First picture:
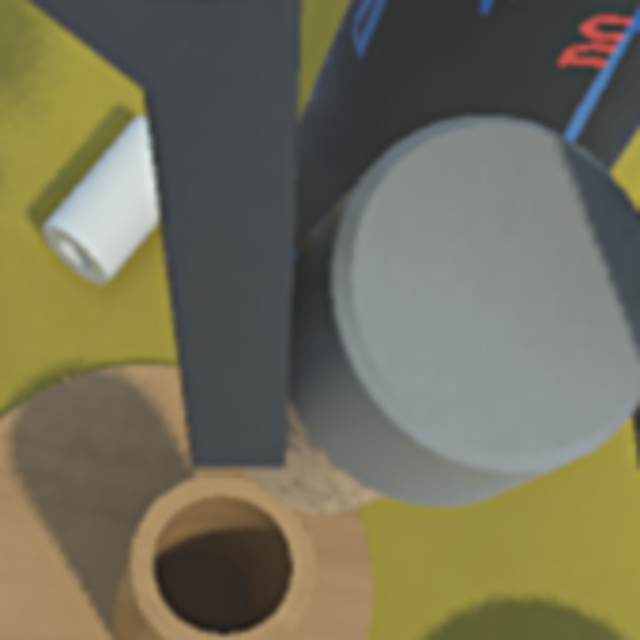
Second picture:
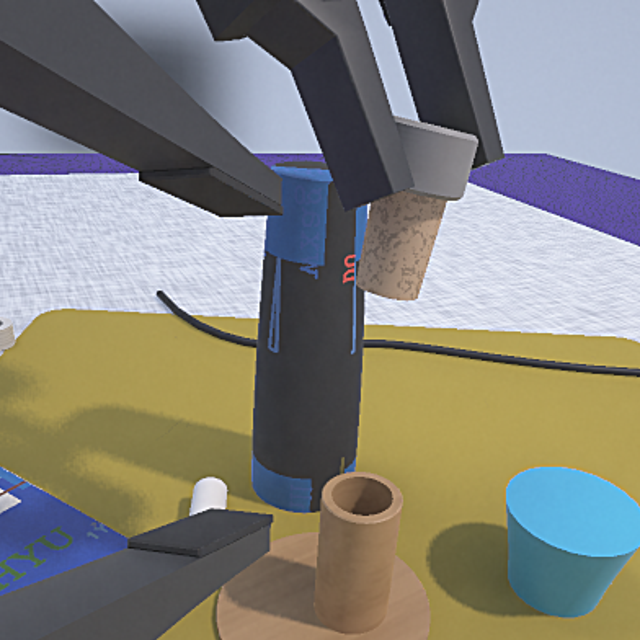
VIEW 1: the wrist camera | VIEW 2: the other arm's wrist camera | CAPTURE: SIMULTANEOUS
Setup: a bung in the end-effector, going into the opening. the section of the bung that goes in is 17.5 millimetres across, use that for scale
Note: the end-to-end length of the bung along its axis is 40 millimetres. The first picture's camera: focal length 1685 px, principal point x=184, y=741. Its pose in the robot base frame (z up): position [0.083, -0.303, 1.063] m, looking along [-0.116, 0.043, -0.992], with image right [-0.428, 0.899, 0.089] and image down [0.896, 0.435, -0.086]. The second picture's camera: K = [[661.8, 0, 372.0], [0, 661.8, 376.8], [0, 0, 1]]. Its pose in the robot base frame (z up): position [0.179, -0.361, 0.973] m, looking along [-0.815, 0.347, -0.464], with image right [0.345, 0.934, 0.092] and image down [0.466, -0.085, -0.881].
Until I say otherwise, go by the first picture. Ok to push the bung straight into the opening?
No. Swing the bung's tail end 9.1° left, pivoting on its bottom. Shift the bung 1.6 mm left and 0.5 mm toward the bottom of the picture. Then slide it straight in.
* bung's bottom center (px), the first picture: x=319, y=426
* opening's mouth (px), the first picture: x=223, y=565
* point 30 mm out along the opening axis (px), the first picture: x=253, y=513
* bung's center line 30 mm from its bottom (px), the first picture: x=451, y=330
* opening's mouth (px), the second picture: x=362, y=495
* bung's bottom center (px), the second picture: x=387, y=289
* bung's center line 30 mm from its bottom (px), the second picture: x=416, y=167
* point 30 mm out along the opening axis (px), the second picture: x=371, y=407
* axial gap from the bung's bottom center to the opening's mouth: 63.6 mm
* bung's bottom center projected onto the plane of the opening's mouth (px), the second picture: x=364, y=492
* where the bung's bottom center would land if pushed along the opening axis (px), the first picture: x=235, y=561
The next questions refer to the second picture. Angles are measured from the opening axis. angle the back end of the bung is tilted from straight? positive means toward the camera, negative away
-5.6°
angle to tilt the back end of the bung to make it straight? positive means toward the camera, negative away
+5.6°
